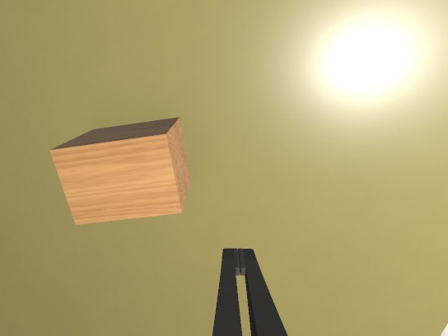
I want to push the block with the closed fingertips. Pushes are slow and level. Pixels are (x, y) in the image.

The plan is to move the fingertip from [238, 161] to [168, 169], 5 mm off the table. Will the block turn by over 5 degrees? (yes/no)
yes

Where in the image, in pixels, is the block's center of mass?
[132, 166]

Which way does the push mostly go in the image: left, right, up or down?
left
